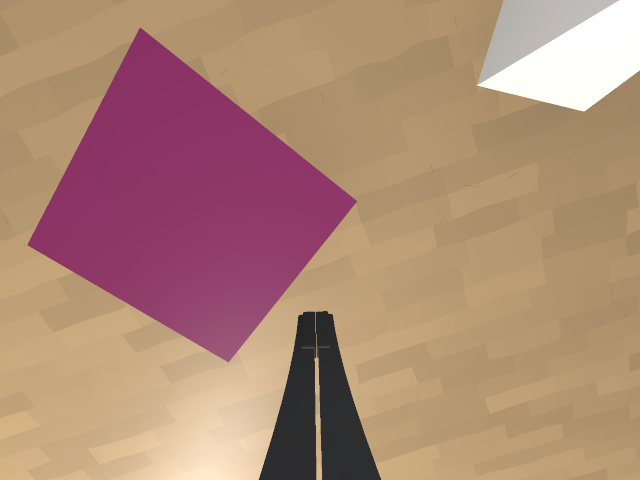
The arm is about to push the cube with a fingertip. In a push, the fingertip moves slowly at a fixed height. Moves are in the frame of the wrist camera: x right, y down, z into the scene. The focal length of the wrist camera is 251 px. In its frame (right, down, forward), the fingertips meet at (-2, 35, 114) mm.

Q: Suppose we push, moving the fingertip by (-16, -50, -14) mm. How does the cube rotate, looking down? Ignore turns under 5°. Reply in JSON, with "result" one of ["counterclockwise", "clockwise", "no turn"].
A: {"result": "counterclockwise"}
